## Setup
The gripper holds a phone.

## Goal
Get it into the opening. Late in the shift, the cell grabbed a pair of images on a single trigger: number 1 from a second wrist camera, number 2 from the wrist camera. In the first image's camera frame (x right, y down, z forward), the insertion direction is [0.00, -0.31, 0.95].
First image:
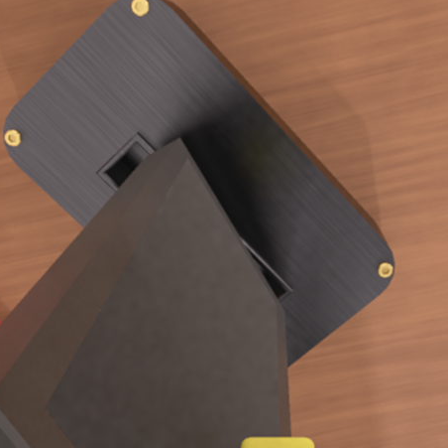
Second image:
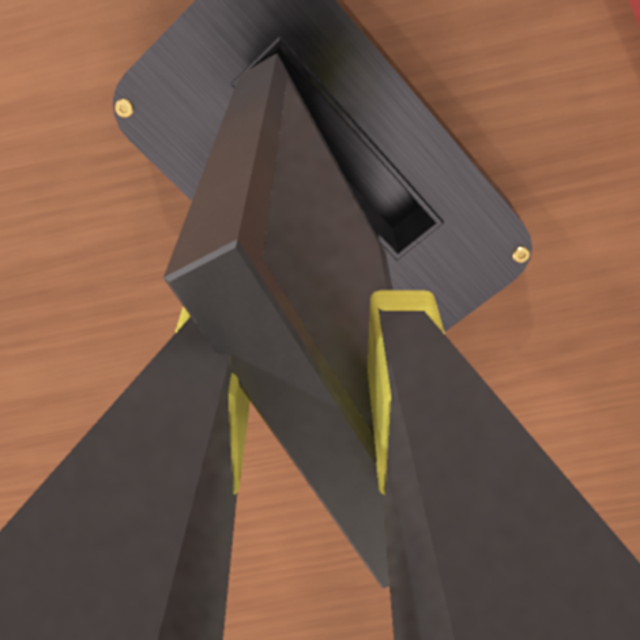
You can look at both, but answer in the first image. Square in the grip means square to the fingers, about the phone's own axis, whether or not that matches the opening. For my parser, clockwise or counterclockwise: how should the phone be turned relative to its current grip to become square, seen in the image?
clockwise
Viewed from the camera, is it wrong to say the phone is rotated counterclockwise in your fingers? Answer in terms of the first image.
No
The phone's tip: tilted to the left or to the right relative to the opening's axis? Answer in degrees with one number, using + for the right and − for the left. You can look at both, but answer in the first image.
0.0
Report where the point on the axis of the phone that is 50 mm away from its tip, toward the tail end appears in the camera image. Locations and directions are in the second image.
(317, 249)
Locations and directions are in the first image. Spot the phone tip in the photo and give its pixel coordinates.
(218, 236)
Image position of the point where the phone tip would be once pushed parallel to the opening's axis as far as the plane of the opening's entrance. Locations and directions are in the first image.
(220, 230)
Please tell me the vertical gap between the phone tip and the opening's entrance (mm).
4.8 mm
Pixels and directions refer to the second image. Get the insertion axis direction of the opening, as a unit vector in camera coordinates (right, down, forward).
[-0.01, -0.48, 0.88]
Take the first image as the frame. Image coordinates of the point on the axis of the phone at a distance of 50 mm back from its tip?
(198, 327)
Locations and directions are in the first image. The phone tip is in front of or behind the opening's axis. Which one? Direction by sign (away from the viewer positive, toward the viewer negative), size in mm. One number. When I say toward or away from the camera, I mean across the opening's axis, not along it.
-3.0
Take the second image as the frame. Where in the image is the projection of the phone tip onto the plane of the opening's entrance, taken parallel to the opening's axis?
(316, 162)
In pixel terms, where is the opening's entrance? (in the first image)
(197, 234)
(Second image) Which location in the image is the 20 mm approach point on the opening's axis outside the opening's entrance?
(344, 183)
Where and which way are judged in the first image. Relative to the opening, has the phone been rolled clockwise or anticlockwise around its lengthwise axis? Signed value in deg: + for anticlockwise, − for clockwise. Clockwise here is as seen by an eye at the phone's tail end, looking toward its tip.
-13.6
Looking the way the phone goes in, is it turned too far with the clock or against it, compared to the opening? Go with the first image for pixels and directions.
With it
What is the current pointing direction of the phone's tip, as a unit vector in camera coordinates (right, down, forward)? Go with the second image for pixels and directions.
[-0.01, -0.48, 0.88]
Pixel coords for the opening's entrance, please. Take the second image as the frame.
(342, 157)
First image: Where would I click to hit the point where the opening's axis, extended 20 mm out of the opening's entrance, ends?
(188, 262)
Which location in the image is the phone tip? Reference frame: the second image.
(316, 168)
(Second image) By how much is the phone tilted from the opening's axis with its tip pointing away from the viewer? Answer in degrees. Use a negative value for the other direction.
0.0
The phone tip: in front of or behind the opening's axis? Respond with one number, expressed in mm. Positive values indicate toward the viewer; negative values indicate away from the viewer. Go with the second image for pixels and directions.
-0.9
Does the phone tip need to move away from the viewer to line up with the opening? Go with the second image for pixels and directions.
No
